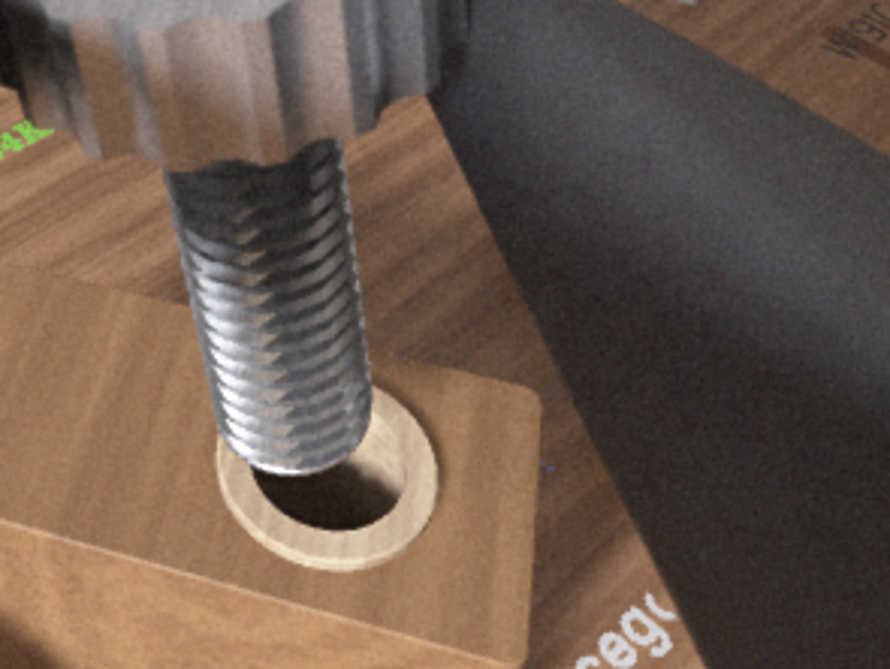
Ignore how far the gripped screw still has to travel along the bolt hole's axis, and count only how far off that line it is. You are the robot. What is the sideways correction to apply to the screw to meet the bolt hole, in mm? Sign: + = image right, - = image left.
+5.1 mm
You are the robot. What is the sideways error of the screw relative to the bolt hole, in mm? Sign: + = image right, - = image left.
-5.1 mm
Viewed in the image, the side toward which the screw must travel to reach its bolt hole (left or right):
Right
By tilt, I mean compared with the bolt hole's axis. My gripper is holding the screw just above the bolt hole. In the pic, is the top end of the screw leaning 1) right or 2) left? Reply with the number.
2
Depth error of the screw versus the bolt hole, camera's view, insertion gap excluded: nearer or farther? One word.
nearer
